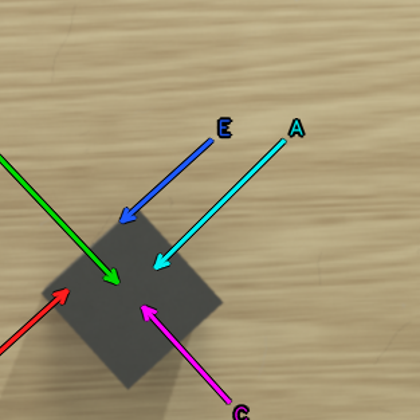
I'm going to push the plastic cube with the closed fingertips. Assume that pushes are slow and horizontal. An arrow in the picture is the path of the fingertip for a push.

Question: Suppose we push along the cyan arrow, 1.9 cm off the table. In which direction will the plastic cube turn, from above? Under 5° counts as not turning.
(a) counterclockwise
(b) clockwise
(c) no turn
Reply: c
